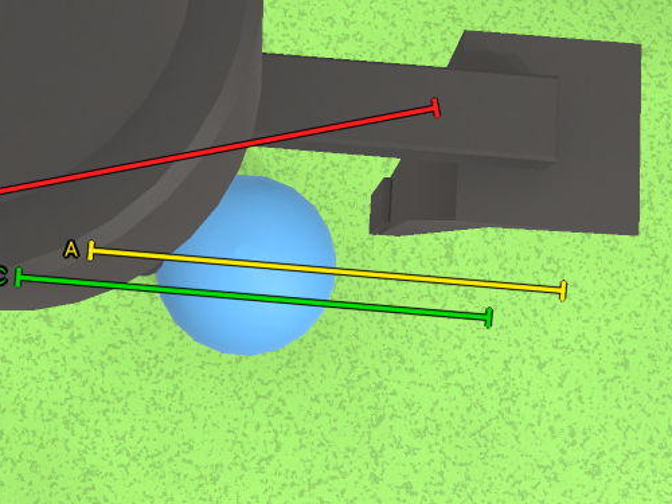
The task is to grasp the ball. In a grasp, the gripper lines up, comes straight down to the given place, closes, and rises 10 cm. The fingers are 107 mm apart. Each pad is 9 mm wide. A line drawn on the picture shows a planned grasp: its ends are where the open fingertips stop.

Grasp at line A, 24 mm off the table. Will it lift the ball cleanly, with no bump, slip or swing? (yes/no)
yes
